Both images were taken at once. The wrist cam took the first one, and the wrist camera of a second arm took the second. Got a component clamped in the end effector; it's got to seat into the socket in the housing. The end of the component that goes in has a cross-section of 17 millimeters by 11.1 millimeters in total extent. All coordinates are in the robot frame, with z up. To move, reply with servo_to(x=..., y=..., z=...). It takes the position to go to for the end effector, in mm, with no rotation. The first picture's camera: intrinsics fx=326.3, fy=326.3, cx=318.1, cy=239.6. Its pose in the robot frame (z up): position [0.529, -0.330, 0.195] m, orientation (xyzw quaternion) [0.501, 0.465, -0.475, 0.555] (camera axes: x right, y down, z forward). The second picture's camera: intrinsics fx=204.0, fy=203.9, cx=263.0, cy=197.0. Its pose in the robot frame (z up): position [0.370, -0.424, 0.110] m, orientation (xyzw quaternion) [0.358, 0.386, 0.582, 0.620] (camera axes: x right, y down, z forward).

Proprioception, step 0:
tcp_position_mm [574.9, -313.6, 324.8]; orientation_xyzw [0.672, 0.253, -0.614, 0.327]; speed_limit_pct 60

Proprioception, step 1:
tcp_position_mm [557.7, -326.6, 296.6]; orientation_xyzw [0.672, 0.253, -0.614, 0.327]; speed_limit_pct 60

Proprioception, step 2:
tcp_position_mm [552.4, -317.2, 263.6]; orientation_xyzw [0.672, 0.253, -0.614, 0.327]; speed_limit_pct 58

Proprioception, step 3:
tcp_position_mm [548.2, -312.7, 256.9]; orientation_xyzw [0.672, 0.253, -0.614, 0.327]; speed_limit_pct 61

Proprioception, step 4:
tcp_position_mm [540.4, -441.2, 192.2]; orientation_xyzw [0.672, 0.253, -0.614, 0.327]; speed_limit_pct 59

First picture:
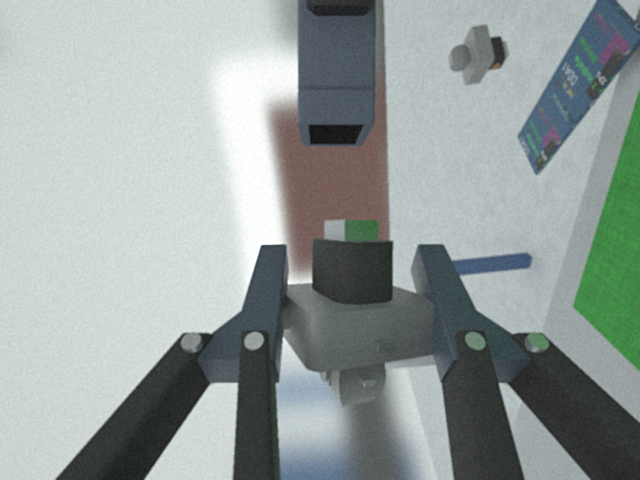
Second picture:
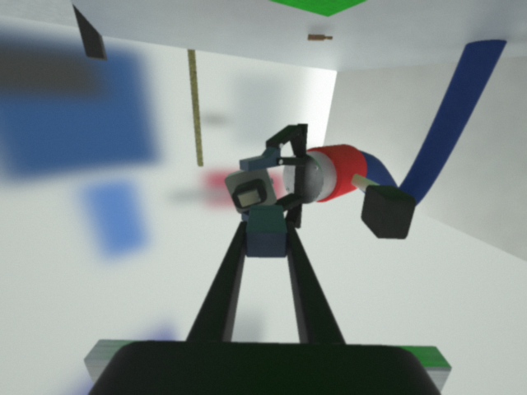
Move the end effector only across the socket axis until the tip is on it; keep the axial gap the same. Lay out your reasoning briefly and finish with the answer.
Now at [540.4, -441.2, 192.2]
Move by [-0.6, 15.7, 4.8]
x: 540.4 - 0.6 = 539.8
y: -441.2 + 15.7 = -425.5
z: 192.2 + 4.8 = 197.0
Answer: servo_to(x=539.8, y=-425.5, z=197.0)
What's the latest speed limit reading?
59%
